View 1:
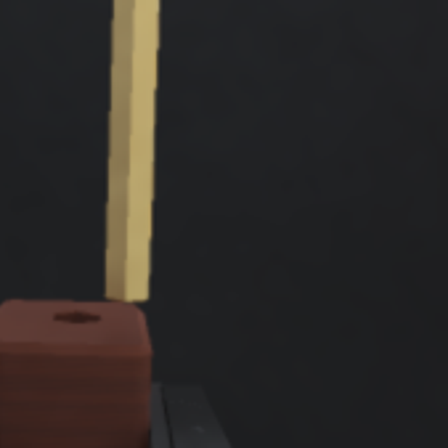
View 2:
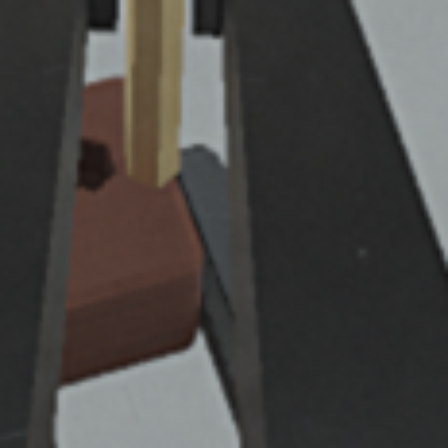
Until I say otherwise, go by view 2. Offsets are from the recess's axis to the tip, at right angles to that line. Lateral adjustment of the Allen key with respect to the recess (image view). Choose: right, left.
Left

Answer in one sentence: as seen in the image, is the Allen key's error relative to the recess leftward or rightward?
Its error is rightward.

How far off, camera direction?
1.6 mm too close to the camera.
